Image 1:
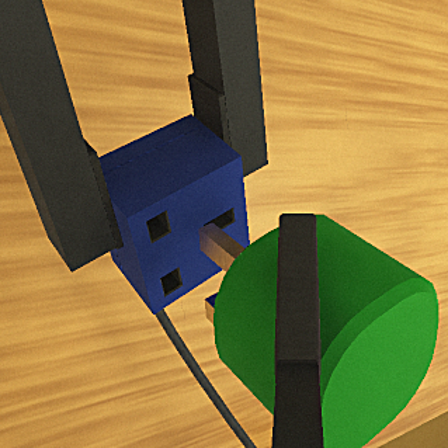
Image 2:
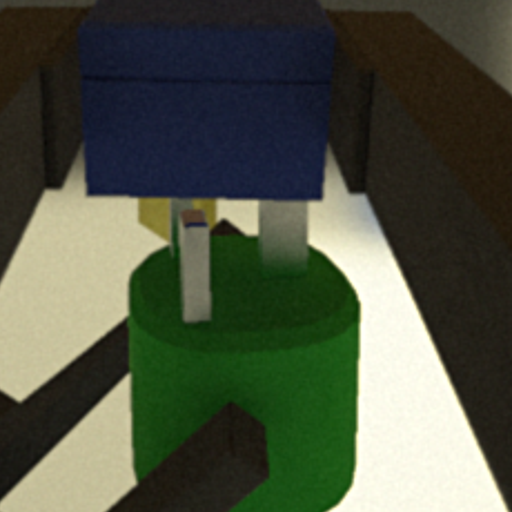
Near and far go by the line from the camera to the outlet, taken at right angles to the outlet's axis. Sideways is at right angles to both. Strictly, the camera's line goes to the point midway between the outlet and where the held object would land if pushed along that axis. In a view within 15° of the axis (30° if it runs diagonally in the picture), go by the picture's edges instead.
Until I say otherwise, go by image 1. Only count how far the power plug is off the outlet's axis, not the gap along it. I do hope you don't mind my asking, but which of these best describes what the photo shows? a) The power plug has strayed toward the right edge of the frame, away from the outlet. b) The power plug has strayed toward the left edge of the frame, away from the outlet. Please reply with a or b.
a

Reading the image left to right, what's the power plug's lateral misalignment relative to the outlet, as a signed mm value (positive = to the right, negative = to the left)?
+5 mm

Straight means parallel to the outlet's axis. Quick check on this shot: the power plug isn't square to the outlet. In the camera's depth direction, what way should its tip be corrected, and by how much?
Toward the camera, 8°

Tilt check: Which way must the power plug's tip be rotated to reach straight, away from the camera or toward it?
The tip must be rotated 8° toward the camera.

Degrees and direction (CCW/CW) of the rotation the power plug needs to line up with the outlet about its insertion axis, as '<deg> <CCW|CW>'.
9 CCW

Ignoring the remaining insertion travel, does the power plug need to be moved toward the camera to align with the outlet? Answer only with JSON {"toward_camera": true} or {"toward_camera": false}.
{"toward_camera": true}

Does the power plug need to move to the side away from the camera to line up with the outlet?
No

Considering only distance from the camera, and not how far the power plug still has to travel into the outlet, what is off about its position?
It is too far from the camera
